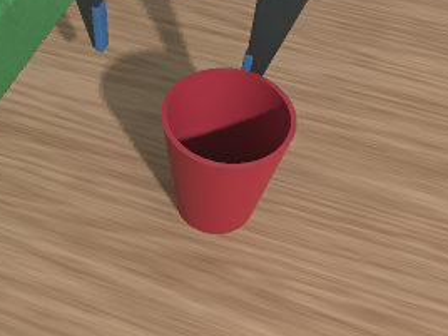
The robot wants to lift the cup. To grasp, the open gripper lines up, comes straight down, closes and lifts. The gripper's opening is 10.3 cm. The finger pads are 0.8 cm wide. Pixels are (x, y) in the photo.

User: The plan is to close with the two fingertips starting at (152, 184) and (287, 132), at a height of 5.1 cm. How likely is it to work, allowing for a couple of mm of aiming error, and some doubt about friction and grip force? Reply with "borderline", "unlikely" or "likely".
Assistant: likely
